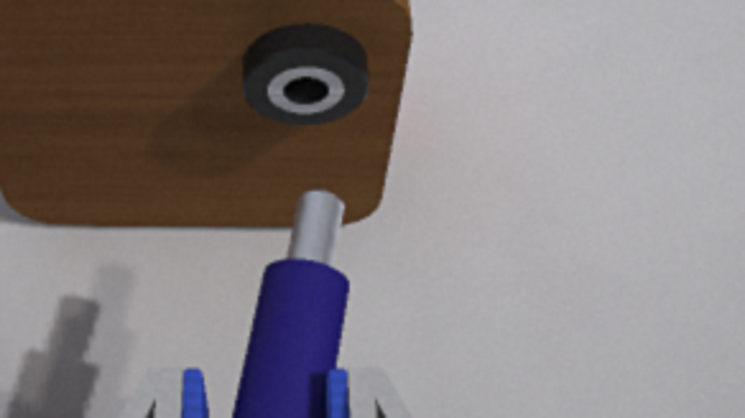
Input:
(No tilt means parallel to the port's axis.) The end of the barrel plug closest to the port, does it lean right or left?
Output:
It leans right.

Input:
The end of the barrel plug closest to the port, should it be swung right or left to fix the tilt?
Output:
It should be swung left.

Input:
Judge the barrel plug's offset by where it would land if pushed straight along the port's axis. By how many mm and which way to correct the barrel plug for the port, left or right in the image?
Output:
1.6 mm left

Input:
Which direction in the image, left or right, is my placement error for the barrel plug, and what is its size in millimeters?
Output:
Right, 1.6 mm

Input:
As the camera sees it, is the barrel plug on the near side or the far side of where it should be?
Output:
the near side

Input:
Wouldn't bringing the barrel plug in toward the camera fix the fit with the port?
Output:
No

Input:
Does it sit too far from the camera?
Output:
No.
